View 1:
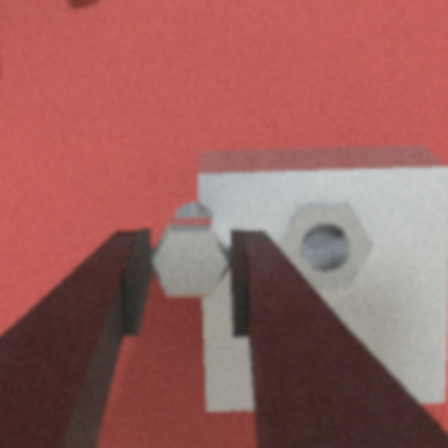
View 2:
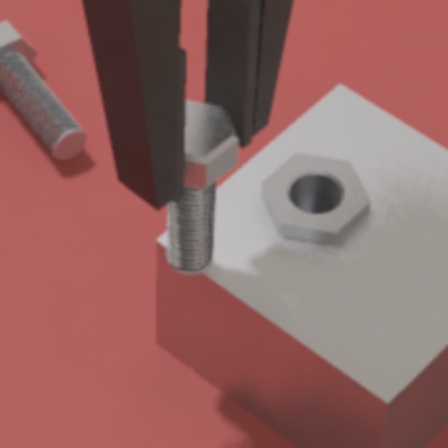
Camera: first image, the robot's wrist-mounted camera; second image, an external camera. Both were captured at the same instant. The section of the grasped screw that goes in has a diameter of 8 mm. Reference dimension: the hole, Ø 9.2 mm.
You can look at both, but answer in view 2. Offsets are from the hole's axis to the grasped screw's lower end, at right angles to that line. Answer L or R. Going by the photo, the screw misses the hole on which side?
L

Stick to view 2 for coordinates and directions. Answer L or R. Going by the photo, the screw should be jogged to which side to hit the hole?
R

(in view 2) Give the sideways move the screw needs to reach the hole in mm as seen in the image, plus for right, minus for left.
+20.7 mm

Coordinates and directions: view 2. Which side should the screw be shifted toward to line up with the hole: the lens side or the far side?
the far side
